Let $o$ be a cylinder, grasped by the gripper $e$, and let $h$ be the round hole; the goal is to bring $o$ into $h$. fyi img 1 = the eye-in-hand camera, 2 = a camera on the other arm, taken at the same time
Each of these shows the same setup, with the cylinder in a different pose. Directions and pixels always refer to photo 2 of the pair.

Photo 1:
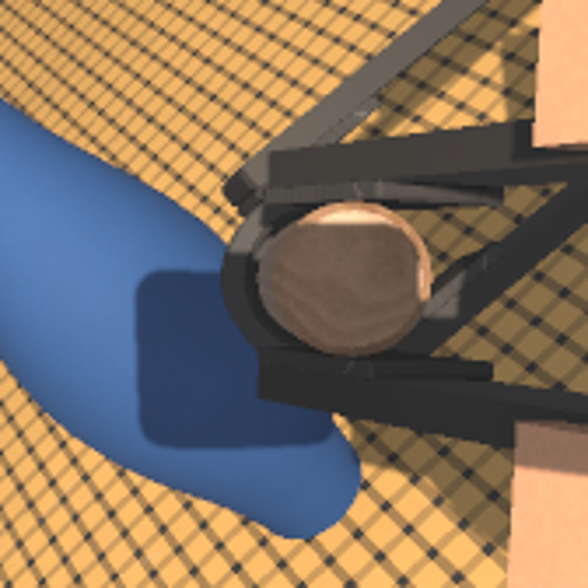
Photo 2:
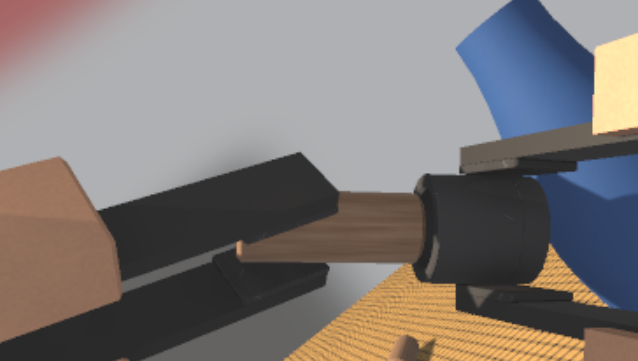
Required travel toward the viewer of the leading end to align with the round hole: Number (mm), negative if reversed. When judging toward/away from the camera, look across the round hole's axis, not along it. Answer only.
0.0
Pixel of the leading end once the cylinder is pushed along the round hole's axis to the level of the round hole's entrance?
(422, 228)
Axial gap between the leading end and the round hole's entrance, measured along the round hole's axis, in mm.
1.2 mm

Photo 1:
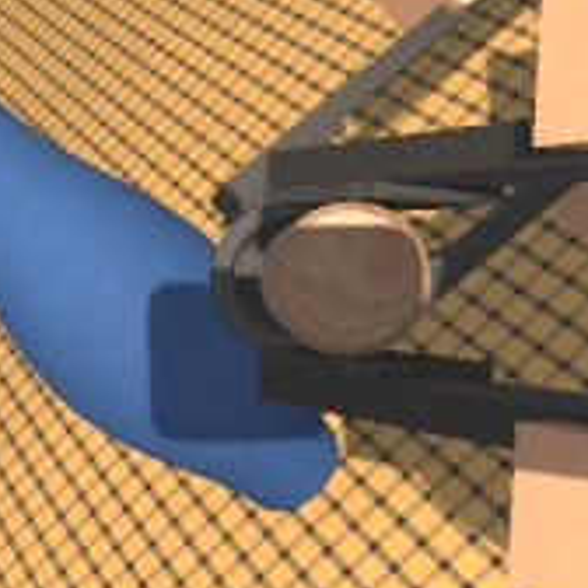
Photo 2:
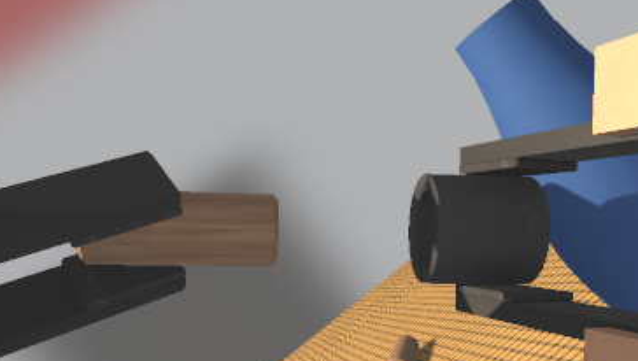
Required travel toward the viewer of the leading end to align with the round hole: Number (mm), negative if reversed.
-1.3
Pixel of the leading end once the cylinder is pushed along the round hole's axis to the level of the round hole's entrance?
(423, 233)
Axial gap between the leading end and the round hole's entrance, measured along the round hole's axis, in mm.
35.0 mm
